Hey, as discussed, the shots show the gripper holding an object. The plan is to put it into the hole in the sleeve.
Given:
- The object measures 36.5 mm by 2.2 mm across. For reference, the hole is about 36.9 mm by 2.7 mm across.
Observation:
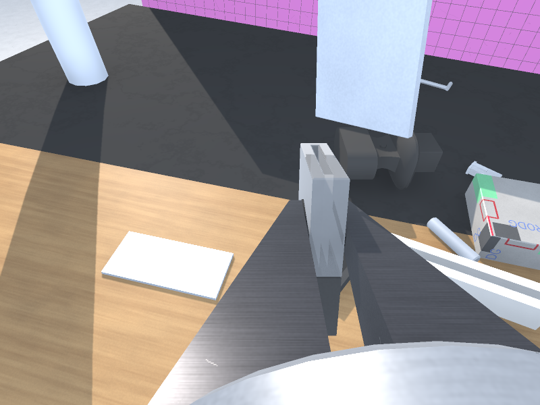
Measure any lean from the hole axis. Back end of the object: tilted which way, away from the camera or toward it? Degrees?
Toward the camera, 5°
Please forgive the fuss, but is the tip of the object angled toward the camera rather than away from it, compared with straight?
No
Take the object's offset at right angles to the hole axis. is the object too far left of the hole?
no
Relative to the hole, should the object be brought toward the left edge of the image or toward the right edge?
It should be brought toward the left edge.
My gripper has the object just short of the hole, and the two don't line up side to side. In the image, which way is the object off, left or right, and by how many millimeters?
Right, 12 mm
